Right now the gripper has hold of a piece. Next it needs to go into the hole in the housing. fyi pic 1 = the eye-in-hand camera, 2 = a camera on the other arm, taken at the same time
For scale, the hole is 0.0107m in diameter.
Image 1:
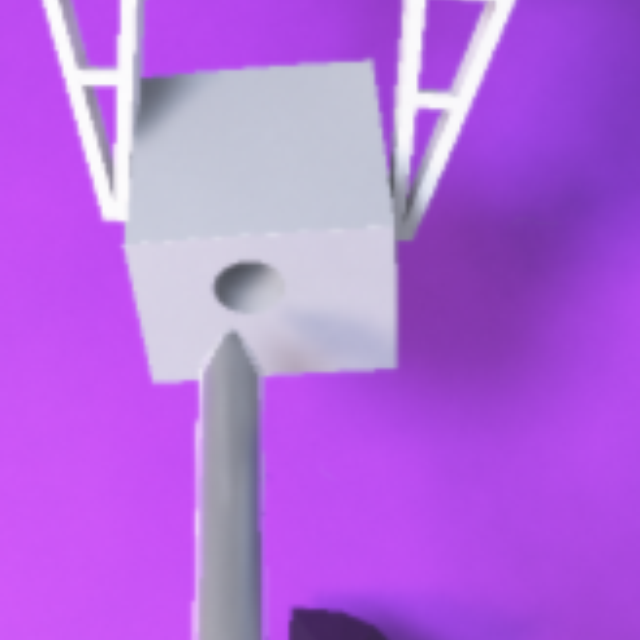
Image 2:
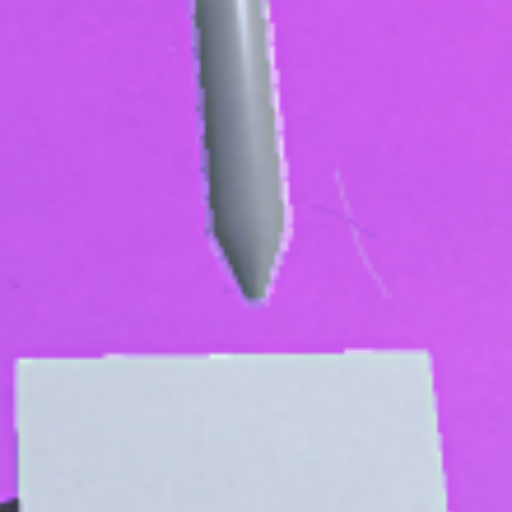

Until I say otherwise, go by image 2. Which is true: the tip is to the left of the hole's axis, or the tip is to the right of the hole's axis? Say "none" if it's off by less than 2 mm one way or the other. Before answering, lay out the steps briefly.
Tip at (255, 304), hole at (236, 394)
Gap along the axis ≈ 9.6 mm
Pushed straight in, it lands at (262, 392)
Its miss has a component of 26.9 px to the right
Scale that way ≈ 10.09 px/mm
Offset = 26.9 / 10.09 = 2.7 mm
Final answer: right
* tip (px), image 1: (231, 332)
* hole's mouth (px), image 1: (249, 288)
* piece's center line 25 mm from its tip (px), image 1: (230, 464)
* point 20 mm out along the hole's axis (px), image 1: (250, 384)
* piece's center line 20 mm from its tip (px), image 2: (240, 134)
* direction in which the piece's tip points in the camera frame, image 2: [0.07, 0.96, -0.28]
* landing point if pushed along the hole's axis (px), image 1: (231, 288)
